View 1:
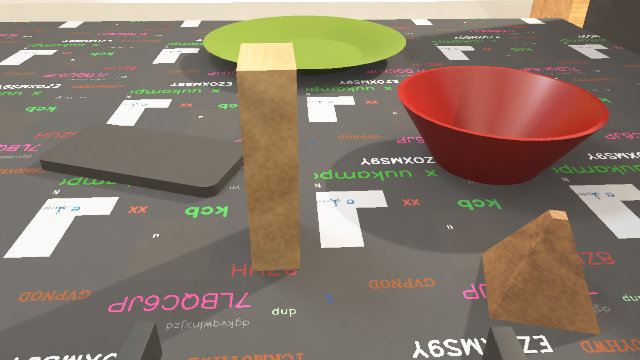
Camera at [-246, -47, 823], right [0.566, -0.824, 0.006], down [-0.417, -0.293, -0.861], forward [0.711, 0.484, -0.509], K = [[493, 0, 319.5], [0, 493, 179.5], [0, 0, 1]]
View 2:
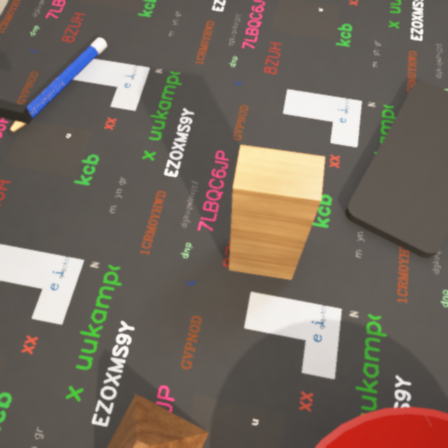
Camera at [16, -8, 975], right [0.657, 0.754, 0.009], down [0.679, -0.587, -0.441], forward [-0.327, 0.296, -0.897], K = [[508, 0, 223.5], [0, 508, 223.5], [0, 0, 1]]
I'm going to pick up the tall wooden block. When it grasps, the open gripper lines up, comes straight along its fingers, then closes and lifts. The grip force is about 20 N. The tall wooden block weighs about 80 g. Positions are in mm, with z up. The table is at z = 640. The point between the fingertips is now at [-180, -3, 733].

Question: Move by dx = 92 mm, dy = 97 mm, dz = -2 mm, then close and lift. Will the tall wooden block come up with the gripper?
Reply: No

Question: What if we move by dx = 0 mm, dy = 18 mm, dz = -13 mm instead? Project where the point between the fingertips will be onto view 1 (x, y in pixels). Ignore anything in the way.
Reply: [266, 344]

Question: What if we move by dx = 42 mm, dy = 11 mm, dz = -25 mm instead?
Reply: [365, 296]

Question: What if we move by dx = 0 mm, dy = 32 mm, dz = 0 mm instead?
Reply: [222, 286]

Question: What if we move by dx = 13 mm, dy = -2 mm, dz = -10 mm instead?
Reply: [356, 338]
